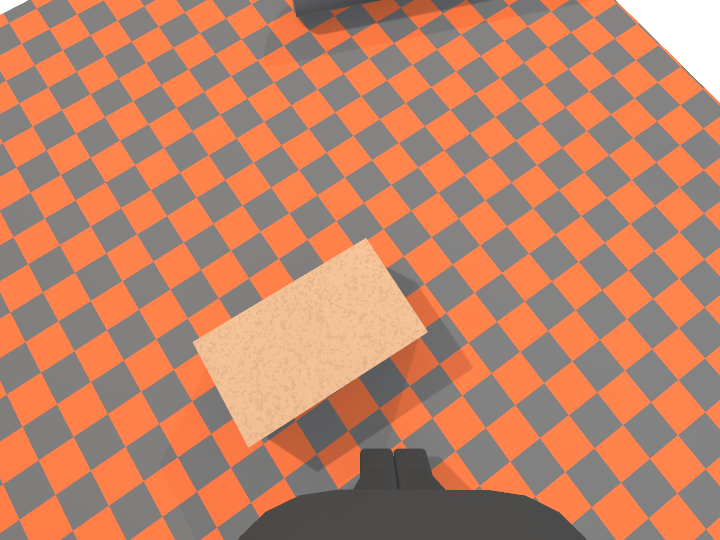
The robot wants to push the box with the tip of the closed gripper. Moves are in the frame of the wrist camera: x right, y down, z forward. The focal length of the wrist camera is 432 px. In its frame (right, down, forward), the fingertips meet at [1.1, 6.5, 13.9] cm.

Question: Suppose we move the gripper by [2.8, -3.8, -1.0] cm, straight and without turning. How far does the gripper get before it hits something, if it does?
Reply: All the way

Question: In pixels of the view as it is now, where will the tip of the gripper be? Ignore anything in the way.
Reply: [488, 360]
